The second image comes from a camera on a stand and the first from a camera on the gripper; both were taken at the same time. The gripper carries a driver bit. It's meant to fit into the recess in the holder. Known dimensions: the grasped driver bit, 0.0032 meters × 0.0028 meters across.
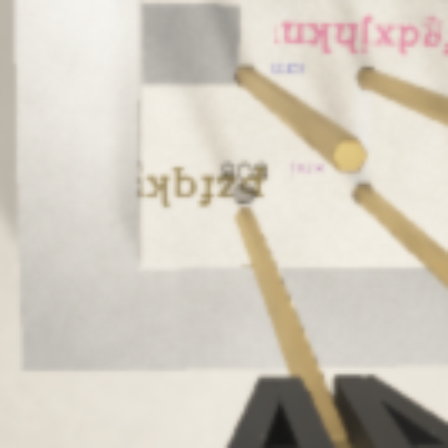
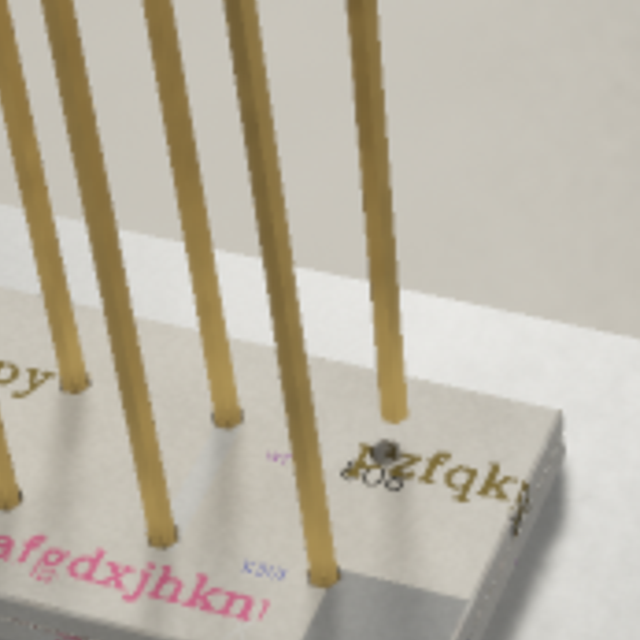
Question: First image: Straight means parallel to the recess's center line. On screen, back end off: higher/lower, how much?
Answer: Lower, 2°

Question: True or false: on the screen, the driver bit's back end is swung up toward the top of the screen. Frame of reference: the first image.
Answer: False

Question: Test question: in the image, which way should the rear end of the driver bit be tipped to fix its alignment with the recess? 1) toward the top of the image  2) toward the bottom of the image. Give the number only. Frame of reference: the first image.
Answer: 1

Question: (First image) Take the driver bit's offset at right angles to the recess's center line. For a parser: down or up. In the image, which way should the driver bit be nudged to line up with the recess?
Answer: up
